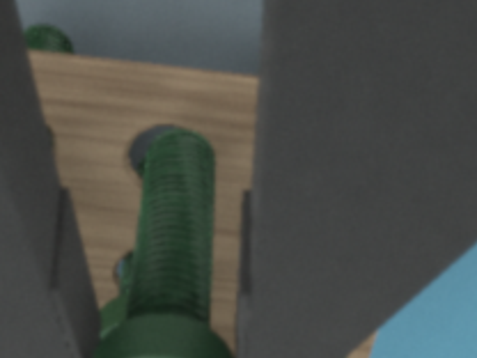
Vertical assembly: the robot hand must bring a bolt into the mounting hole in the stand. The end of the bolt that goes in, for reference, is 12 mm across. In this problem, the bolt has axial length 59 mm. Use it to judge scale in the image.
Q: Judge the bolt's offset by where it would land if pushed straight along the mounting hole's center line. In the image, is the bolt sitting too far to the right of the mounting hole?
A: Yes
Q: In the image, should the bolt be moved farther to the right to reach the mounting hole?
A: No
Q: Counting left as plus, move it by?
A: 2.6 mm
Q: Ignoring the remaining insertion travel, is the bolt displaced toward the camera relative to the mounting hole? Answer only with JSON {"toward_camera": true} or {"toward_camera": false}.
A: {"toward_camera": true}
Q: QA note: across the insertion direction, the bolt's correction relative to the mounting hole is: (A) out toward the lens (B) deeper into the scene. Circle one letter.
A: B
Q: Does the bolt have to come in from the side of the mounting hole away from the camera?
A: No
